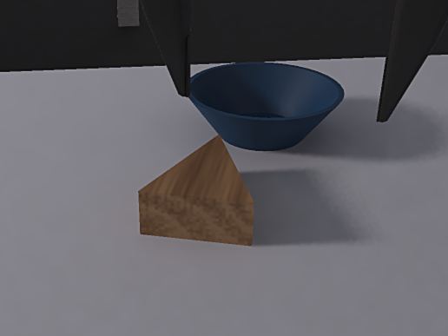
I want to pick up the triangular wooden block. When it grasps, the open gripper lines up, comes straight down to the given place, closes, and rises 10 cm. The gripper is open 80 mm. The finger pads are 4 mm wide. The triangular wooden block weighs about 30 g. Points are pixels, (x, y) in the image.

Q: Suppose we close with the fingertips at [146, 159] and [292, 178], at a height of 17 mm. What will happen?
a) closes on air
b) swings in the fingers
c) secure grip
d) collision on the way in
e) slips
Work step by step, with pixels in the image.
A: Way in: clear.
The fingers overlap it by 7 mm from their tips.
Width at the pads: 22 mm
Once gripped, the pads press on it about 20° from head-on.
Weight: about 30 g
Center of mass: [204, 194], 20 mm horizontally from the middle of where it's gripped
The pads can hold that.
Answer: c
